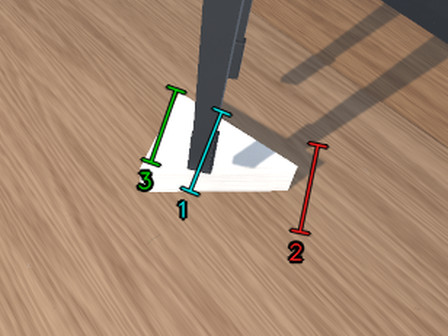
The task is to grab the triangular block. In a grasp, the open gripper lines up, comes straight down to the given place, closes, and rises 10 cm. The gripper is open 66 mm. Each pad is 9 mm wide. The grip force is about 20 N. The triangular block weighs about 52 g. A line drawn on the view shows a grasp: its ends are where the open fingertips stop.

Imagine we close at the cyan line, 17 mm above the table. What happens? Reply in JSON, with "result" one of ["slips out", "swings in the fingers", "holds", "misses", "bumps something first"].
{"result": "holds"}
